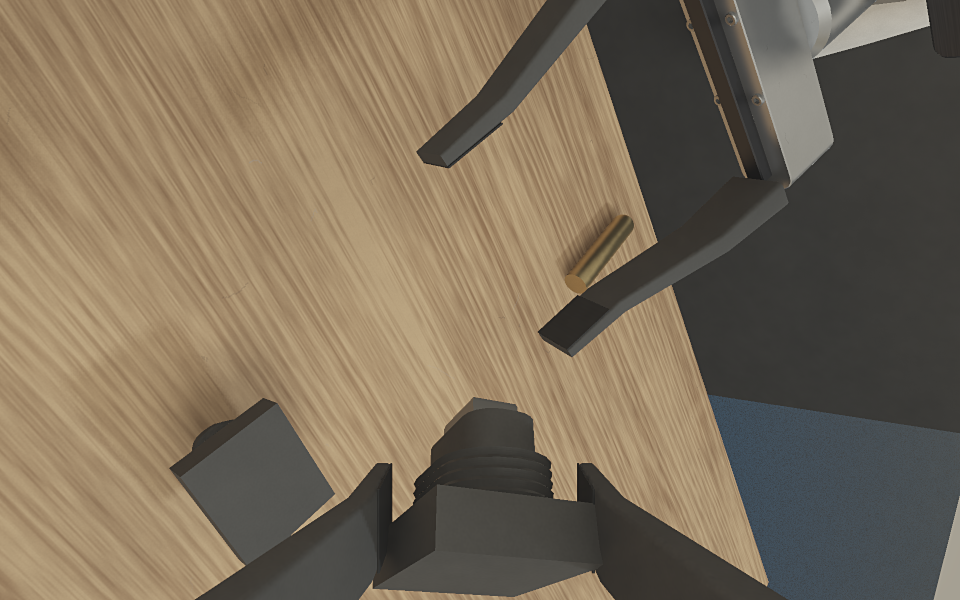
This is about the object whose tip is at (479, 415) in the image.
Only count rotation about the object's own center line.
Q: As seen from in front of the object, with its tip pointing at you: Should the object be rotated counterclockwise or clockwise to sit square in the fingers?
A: Clockwise
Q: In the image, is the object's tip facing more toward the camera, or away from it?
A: Away
